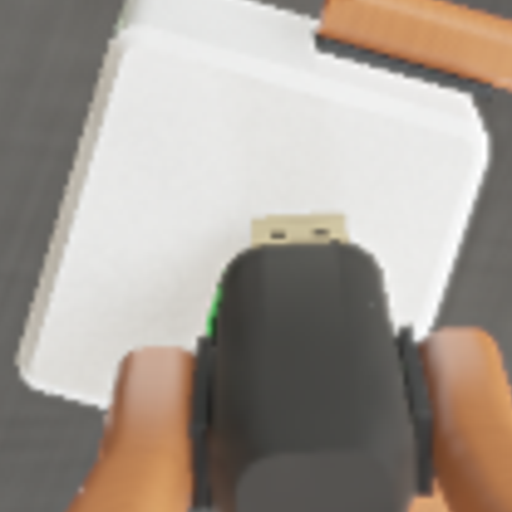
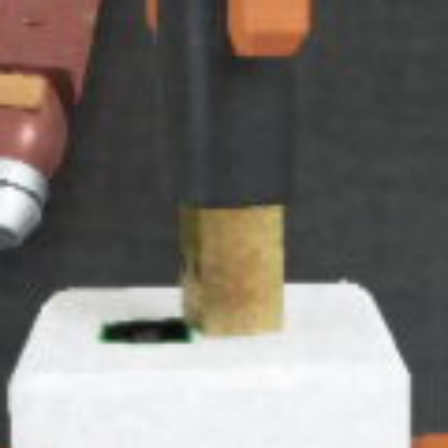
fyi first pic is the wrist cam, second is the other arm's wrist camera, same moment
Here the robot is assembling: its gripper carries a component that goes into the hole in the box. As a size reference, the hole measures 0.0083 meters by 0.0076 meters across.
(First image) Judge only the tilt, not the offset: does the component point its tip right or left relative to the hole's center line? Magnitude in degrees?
0 degrees
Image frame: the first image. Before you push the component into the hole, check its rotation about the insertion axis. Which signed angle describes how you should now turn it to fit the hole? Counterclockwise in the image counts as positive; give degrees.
-20°
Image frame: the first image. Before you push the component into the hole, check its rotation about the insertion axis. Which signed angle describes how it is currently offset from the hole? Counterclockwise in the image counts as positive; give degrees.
+20°
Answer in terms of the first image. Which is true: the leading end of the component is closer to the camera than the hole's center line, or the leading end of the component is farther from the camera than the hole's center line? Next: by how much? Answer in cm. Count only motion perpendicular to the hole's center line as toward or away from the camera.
0.7 cm closer
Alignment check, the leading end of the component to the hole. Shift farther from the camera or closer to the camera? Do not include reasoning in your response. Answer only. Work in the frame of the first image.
farther
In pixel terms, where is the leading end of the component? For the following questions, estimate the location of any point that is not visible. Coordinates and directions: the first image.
(300, 253)
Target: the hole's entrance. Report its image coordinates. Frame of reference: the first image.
(259, 329)
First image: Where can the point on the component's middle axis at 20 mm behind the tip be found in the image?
(305, 337)
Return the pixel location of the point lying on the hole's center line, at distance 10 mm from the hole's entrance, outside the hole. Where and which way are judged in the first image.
(259, 373)
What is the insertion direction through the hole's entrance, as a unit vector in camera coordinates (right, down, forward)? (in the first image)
[-0.06, -0.22, 0.97]
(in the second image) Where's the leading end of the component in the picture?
(230, 326)
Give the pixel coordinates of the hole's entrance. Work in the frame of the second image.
(145, 331)
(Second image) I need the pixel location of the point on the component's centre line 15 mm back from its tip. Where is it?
(226, 164)
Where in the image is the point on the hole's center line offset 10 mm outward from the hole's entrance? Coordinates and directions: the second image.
(142, 225)
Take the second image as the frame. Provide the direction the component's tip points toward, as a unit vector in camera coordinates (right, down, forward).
[0.02, 0.98, 0.19]
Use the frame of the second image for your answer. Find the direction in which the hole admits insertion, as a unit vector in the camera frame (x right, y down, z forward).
[0.02, 0.98, 0.19]
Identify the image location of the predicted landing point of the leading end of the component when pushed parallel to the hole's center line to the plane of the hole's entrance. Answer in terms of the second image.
(230, 332)
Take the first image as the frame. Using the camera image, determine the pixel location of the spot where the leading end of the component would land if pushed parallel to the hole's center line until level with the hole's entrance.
(300, 251)
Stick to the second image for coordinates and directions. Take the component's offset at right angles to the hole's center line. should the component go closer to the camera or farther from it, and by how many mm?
farther from the camera, 1 mm
